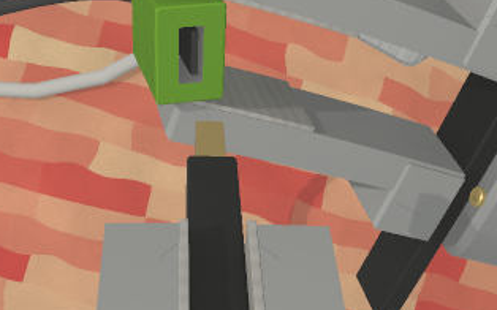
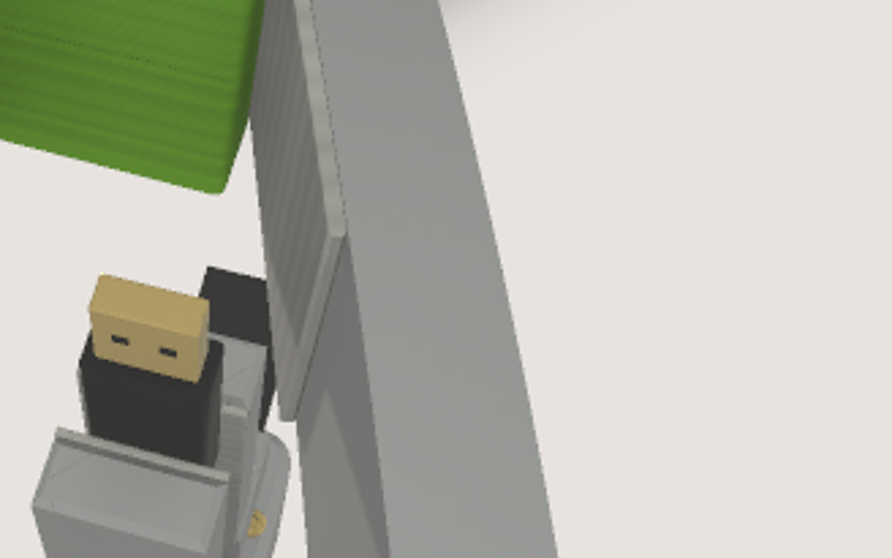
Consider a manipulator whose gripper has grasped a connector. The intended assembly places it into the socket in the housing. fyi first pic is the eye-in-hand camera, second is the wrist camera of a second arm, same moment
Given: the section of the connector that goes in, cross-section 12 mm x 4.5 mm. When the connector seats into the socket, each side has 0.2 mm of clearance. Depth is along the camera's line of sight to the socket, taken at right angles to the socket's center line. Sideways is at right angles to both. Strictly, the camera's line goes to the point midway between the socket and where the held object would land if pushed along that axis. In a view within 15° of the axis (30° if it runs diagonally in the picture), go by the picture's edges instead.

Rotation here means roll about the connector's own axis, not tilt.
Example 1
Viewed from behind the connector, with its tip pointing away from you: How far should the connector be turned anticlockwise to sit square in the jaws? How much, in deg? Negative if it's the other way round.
0

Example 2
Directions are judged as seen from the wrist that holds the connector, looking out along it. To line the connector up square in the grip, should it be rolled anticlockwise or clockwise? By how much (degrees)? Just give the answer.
0 degrees
